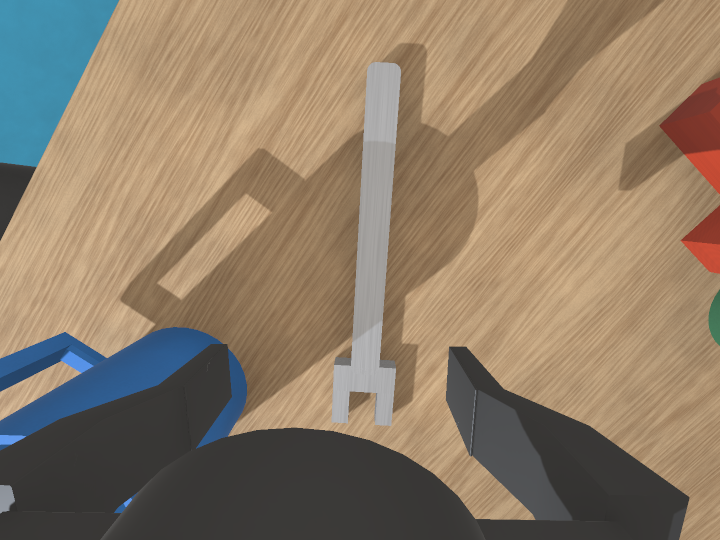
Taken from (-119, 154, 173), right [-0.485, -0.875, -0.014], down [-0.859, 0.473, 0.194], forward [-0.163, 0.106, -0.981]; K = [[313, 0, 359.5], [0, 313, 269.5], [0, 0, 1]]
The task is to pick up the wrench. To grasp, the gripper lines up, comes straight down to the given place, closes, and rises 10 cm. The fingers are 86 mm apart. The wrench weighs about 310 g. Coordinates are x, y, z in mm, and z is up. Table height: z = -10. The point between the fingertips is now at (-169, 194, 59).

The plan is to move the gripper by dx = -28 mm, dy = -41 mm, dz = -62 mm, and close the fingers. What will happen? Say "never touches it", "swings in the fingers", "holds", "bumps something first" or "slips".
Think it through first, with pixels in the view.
Open fingertips: (358, 325) and (504, 326)
Their height above the table: 8 mm
Way in: a finger hits the wrench at (358, 307).
Answer: bumps something first
